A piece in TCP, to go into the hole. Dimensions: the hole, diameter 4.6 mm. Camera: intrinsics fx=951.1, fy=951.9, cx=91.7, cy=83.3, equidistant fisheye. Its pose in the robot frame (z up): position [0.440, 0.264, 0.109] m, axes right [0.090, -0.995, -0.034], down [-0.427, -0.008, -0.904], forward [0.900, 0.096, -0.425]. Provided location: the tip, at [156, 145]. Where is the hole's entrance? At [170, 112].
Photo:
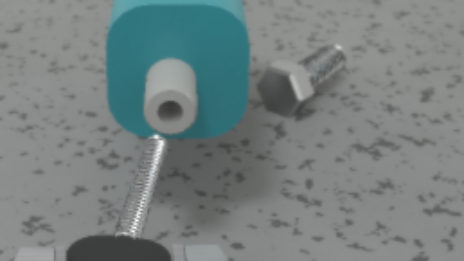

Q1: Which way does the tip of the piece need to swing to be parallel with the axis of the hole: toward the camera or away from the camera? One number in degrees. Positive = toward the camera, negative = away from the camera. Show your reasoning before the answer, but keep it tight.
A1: If it were straight, the piece would be seen about 29° from end-on
It's seen about 29° from end-on
Its tail end leans 29 - 29 = 0°
Answer: 0
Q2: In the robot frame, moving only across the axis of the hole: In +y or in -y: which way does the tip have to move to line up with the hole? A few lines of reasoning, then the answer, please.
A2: Move right ≈ 2.1 mm, along [0.01, -1.00, -0.04]
Move away from the camera ≈ -0.6 mm, along [0.00, 0.04, -1.00]
y: 2.1 × -1.0 + -0.6 × 0.04 = -2.1 mm
Answer: -y
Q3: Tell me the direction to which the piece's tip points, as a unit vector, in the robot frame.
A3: [0.99, -0.12, -0.02]
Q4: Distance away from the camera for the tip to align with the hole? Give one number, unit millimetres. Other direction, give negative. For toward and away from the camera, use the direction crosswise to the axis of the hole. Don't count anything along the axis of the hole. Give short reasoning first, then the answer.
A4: Tip at [156, 145], hole at [170, 112]
Gap along the axis ≈ 11.1 mm
Pushed straight in, it lands at [158, 114]
Its miss has a component of 3.2 px away from the camera
Scale that way ≈ 5.04 px/mm
Offset = 3.2 / 5.04 = 0.6 mm
Answer: -0.6
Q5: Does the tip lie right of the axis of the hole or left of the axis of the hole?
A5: Left
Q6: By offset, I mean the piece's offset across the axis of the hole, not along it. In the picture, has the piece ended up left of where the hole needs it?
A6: Yes
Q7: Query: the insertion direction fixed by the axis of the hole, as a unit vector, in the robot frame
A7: [1.00, 0.01, 0.00]
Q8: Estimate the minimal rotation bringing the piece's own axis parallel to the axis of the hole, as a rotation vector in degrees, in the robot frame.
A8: [0, -1, 7]
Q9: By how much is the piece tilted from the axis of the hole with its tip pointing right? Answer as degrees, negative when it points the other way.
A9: +7
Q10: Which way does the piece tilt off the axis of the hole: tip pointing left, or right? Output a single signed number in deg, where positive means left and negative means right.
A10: -7
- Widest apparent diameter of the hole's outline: 26 px
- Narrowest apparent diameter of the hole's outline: 23 px
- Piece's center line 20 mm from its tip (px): [136, 207]
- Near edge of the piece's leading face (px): [157, 135]
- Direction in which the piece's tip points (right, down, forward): [0.21, -0.40, 0.89]
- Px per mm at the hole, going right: 5.7
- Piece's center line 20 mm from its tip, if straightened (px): [153, 210]
